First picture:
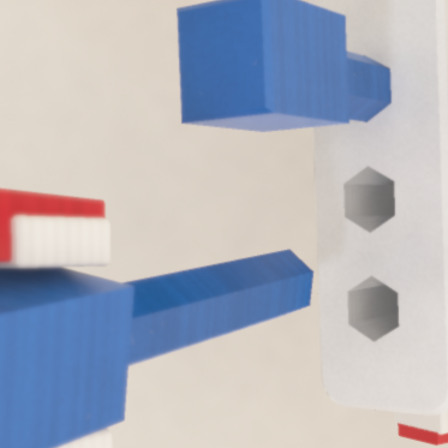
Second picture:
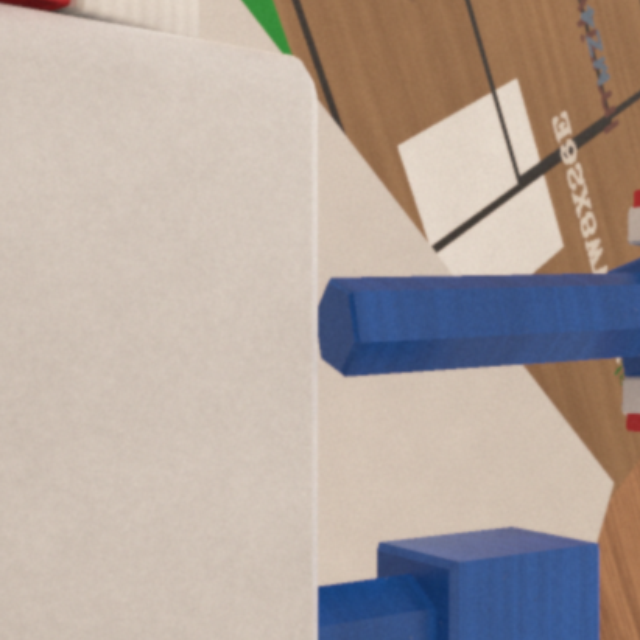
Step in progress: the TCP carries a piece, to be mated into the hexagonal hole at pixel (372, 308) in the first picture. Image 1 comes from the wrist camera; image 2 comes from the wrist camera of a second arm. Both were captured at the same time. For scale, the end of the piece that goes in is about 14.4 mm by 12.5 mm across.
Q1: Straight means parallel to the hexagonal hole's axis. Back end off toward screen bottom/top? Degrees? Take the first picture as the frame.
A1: Toward screen bottom, 4°
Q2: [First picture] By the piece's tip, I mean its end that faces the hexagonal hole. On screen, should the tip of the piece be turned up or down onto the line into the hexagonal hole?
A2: down
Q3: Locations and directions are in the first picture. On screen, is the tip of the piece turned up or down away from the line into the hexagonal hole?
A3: up
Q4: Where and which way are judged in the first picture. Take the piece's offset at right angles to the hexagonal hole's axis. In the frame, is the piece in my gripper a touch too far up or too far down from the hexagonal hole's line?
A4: up
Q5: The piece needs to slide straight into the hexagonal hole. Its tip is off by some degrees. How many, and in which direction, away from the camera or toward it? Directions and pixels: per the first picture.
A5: 3 degrees, away from the camera.
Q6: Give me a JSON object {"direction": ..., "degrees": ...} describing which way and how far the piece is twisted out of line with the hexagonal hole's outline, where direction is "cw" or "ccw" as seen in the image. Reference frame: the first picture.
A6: {"direction": "cw", "degrees": 11}
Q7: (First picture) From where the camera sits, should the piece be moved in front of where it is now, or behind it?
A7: in front
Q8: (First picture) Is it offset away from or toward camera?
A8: Away
